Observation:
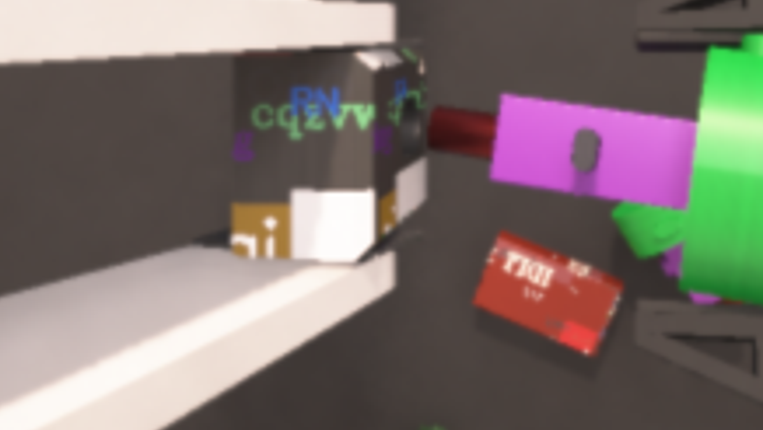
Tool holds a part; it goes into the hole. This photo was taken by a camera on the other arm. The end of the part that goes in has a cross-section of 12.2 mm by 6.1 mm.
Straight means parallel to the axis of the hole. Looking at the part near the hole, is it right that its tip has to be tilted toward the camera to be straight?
Yes
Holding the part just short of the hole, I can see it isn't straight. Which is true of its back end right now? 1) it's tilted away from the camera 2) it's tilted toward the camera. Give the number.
2
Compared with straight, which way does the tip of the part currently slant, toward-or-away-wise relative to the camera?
Away from the camera
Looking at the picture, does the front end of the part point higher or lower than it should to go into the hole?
higher
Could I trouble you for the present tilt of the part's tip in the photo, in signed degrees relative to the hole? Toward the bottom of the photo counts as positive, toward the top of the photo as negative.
-7°
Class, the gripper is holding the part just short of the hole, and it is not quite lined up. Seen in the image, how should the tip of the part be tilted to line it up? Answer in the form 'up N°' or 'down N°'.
down 7°
